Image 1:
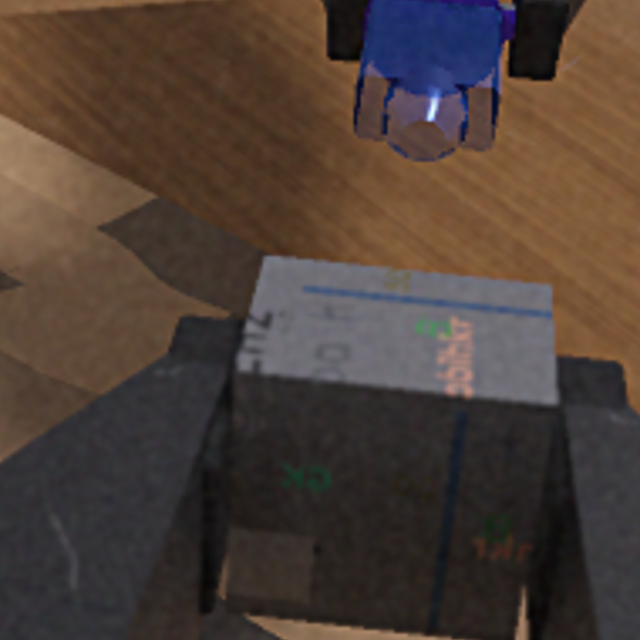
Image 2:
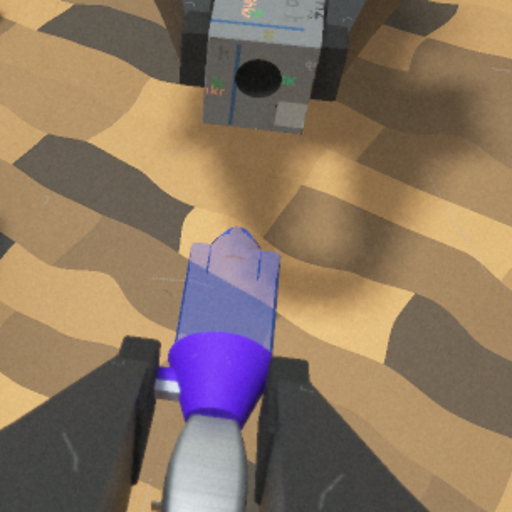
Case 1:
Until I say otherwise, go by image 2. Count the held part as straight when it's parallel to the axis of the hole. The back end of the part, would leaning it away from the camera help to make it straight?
Yes
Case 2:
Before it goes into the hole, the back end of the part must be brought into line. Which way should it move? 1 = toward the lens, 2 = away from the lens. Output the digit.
2
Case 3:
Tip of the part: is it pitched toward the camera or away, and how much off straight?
Away, 3°
